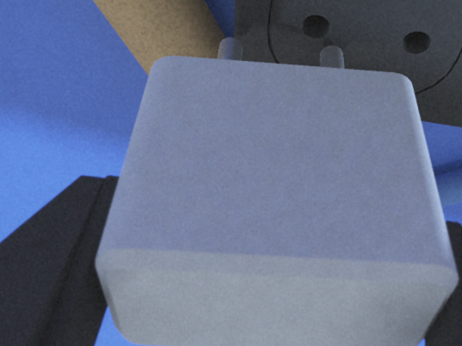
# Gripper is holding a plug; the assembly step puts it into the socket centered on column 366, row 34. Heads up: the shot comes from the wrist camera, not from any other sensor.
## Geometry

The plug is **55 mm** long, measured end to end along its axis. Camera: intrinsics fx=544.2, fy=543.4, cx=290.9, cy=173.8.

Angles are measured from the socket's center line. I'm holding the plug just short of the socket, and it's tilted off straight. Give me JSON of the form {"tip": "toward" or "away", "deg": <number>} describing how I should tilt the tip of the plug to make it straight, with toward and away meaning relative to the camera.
{"tip": "toward", "deg": 5}

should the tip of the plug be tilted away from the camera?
no

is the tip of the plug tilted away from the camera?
yes

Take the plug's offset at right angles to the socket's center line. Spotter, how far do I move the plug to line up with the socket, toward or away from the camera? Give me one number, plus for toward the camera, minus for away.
+3.4 mm

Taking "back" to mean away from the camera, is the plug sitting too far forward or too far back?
too far back

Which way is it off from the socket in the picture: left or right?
Left

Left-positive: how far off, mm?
15.5 mm

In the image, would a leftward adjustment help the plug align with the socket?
No

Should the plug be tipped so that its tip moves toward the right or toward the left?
Its tip should move toward the right.

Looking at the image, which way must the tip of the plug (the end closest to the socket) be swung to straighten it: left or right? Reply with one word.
right
